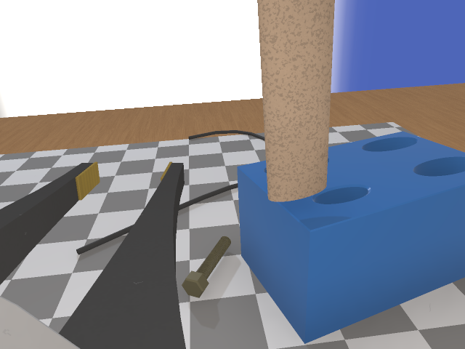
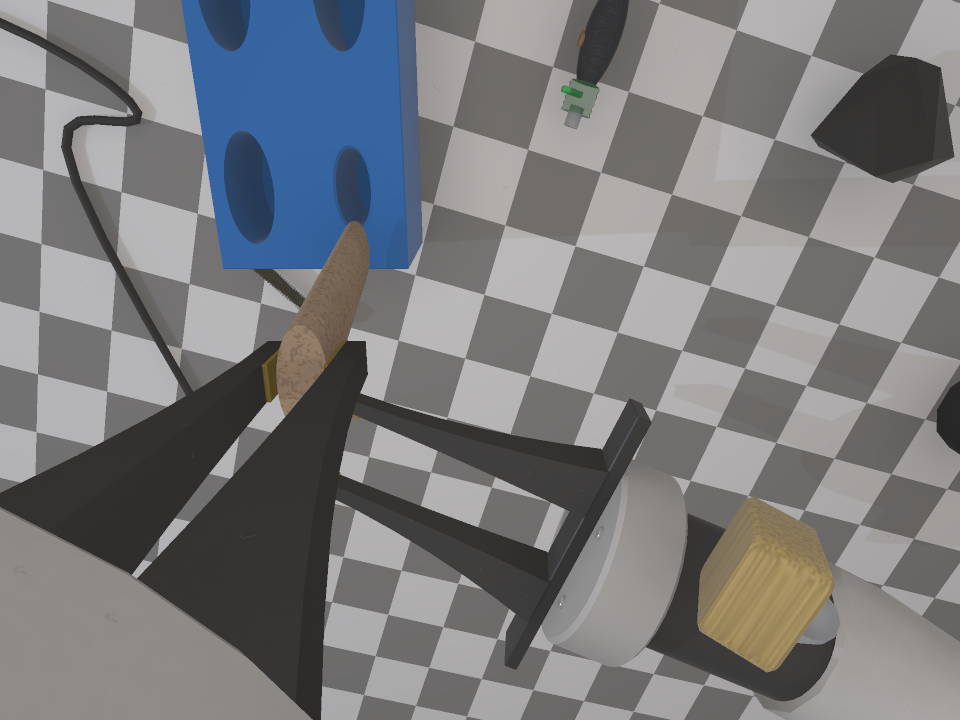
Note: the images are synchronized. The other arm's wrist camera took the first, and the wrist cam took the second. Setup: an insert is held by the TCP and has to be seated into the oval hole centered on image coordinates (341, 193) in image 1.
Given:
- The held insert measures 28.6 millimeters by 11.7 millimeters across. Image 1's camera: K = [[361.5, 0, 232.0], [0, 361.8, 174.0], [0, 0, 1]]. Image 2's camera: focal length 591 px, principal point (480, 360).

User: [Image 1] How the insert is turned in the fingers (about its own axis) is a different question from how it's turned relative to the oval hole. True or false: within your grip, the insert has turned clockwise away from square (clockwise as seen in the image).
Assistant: True
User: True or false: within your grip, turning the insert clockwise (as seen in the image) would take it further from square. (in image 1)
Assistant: True
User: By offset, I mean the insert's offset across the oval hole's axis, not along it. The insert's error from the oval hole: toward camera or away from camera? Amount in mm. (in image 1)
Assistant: Toward camera, 15.1 mm.
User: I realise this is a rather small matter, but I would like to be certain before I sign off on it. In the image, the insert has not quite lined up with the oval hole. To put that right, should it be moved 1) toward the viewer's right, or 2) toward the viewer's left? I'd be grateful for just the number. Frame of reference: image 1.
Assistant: 1
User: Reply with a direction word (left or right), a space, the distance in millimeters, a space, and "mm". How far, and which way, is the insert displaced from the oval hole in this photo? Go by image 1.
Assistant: left 20.1 mm
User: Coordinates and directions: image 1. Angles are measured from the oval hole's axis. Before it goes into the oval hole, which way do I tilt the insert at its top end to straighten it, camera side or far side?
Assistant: Far side
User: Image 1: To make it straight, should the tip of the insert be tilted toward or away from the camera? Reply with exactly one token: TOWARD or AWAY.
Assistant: TOWARD
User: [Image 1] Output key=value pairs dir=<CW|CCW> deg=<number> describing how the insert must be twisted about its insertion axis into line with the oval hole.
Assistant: dir=CCW deg=5.1
